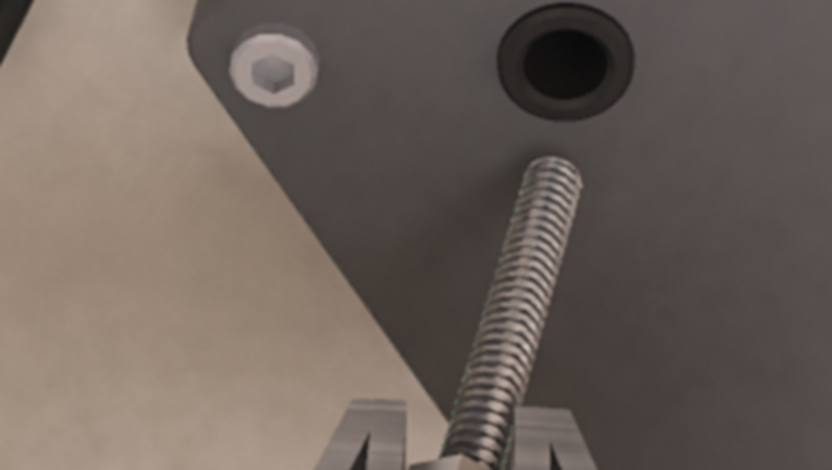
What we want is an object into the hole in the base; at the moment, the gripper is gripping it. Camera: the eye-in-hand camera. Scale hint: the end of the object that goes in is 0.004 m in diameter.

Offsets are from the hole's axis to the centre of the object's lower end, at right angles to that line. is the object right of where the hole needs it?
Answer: no
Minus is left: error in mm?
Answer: -1 mm
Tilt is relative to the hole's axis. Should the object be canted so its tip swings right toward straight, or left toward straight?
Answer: Left
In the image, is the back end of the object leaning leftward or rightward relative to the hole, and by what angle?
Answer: Leftward, 12°
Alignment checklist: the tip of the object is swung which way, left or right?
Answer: right
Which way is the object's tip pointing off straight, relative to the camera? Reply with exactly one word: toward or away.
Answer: toward
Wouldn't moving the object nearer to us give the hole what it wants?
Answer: Yes
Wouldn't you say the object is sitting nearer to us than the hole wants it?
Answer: No
